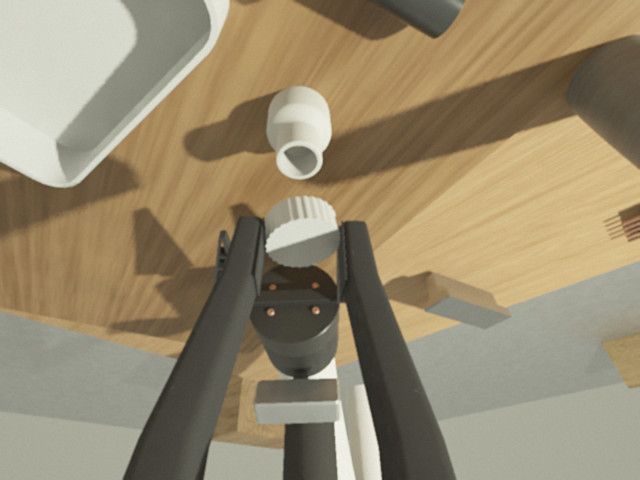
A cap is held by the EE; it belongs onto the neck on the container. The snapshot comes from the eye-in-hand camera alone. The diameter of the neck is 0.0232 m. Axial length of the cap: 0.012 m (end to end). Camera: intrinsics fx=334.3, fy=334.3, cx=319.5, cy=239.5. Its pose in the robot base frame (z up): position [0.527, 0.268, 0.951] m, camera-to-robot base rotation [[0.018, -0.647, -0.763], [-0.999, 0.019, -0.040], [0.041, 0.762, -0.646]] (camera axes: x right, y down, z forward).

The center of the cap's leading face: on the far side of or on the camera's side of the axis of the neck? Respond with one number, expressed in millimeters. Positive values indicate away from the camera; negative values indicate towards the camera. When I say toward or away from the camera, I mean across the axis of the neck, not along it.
-0.8
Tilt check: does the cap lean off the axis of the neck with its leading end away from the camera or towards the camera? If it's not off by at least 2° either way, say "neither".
neither
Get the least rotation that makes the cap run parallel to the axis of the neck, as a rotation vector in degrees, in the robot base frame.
[-7, 0, 0]
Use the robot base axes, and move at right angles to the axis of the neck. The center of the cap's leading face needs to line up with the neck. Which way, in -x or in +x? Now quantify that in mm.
0.8 mm -x
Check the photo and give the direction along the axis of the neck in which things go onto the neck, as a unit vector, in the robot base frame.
[0.00, 0.00, -1.00]
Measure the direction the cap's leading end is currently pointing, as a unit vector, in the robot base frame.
[0.00, 0.12, -0.99]
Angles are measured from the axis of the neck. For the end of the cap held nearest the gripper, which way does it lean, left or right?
right
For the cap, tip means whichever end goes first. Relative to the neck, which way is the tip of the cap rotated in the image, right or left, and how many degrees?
Left, 7 degrees
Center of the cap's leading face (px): (300, 222)
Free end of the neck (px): (299, 161)
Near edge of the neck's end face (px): (298, 142)
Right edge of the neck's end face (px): (320, 161)
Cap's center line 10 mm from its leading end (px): (303, 240)
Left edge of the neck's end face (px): (276, 161)
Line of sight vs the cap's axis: 47°
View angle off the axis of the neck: 37°
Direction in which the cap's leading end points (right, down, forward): [-0.16, -0.76, 0.63]
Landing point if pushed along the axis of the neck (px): (300, 160)
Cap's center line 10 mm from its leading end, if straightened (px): (300, 241)
